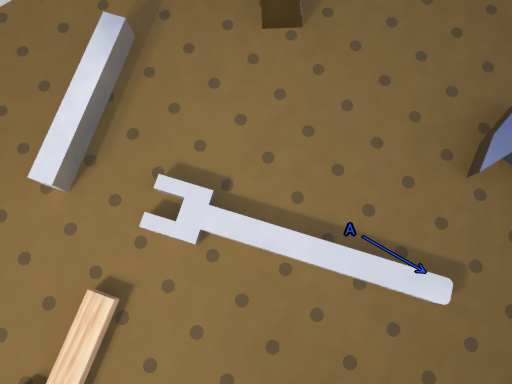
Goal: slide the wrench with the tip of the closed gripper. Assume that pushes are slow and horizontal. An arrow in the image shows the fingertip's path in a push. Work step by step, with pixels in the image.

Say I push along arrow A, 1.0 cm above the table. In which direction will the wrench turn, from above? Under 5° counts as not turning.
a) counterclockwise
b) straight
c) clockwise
Center of mass: (281, 241)
Path: (363, 236) to (424, 272)
Looking along the push, its line passes 4.2 cm left of the center of mass.
The fingertip meets that side 77° from head-on, so it slides along it, and the force ends up near the center of mass.
Answer: b
